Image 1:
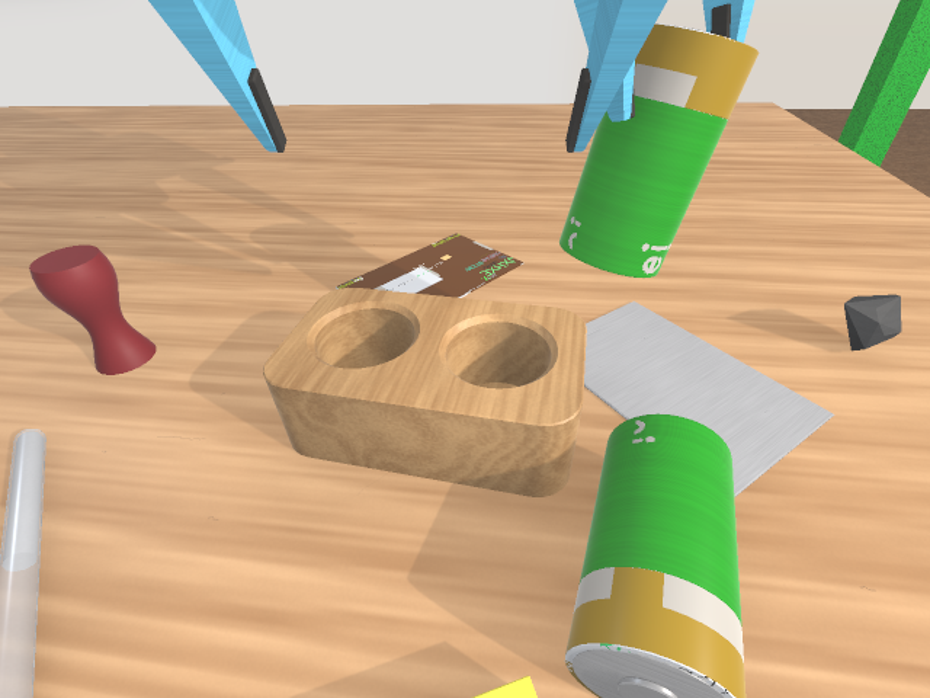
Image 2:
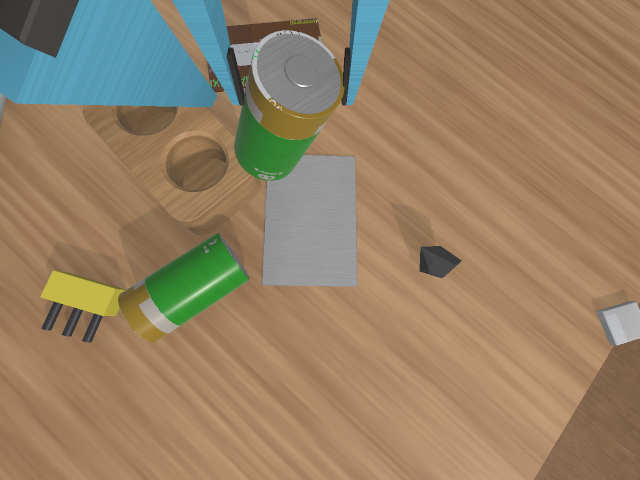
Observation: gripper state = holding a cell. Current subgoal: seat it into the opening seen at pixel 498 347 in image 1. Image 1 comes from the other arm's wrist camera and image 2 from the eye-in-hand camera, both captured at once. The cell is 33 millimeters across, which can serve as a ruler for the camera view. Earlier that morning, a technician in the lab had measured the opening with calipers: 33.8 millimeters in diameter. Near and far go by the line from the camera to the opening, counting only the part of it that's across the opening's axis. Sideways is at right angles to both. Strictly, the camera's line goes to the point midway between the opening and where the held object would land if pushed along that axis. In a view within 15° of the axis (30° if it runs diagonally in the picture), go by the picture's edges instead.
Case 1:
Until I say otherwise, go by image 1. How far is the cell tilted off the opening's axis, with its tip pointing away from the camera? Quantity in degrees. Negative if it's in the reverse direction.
-10

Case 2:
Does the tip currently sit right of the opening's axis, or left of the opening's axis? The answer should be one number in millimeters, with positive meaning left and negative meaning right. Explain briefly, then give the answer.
Tip at (607, 256), opening at (498, 347)
Gap along the axis ≈ 19.6 mm
Pushed straight in, it lands at (598, 306)
Its miss has a component of 95.8 px right
Scale that way ≈ 3.03 px/mm
Offset = 95.8 / 3.03 = 31.6 mm
Answer: -31.6

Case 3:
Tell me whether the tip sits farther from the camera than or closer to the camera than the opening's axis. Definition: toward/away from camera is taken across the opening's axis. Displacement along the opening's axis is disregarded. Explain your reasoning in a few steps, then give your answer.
Image 1: tip at (607, 256), opening at (498, 347)
Image 2: tip at (267, 150), opening at (195, 160)
Let g be the gap along the axis, d the offset away from image 1's camera, and s the offset to the right in image 1
s ≈ 31.6 mm
In image 1 it looks 30.2 mm out along the axis: 0.78 g + 0.62 d - 0.08 s = 30.2
In image 2 it looks 33.0 mm across the axis (right is positive): 0.99 d + 0.16 s = 33.0
Solving: g = 19.5 mm, d = 28.2 mm
Answer: Farther

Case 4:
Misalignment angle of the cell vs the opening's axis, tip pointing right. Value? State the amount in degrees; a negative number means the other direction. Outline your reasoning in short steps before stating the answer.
Tip at (607, 256)
50 mm back along its center line: (674, 85)
If it were straight, that would be at (638, 83)
The difference has a component of 42.2 px right
At about 3.94 px/mm, that's 42.2 / 3.94 = 10.7 mm
Its top leans asin(10.7 / 50) = 12° that way, so its tip points left
Answer: -12

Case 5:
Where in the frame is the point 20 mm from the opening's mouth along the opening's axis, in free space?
(499, 294)

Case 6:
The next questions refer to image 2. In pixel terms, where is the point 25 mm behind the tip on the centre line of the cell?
(277, 126)

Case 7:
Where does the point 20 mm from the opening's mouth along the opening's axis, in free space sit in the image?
(182, 142)

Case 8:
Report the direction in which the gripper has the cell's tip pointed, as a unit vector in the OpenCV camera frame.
[-0.34, 0.18, 0.92]

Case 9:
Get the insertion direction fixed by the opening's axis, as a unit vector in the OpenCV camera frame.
[-0.07, 0.21, 0.97]

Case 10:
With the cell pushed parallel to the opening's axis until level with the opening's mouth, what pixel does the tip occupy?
(270, 166)
